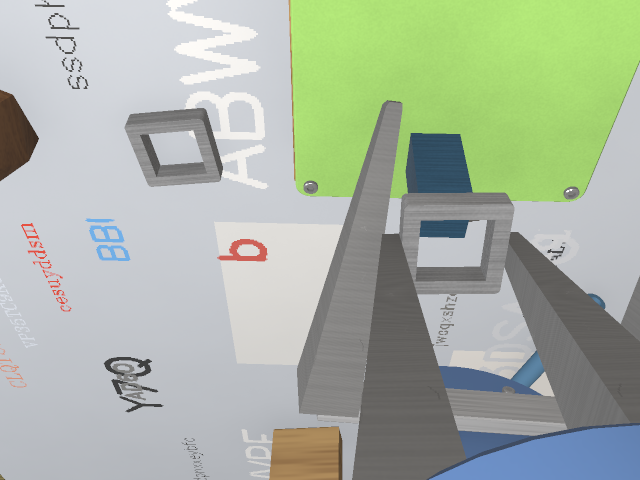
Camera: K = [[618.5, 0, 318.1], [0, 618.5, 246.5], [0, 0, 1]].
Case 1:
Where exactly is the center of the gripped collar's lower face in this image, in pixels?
(449,237)

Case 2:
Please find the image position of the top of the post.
(442,218)

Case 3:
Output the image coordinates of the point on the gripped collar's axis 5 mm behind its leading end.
(452,246)

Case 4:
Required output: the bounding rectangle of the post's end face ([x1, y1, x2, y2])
[412, 198, 474, 238]

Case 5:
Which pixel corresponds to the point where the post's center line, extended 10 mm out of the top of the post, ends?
(446,242)

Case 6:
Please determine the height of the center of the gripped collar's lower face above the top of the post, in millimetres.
5 mm

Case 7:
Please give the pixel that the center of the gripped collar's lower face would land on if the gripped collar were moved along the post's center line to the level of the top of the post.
(447,225)

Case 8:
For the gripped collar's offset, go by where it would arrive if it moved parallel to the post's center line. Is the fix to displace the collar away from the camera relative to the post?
No

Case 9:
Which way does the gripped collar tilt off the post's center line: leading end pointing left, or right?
left

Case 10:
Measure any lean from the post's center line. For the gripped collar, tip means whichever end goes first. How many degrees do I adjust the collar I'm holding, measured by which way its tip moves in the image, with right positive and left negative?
5°

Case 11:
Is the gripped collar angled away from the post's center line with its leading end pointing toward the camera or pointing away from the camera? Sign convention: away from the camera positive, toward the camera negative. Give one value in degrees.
14

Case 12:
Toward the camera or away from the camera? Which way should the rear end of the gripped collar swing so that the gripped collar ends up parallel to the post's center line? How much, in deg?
away, 14 degrees

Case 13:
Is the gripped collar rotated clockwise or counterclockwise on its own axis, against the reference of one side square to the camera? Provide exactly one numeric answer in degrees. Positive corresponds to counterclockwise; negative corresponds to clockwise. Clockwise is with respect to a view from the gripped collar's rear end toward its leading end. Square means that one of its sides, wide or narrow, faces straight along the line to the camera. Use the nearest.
-21
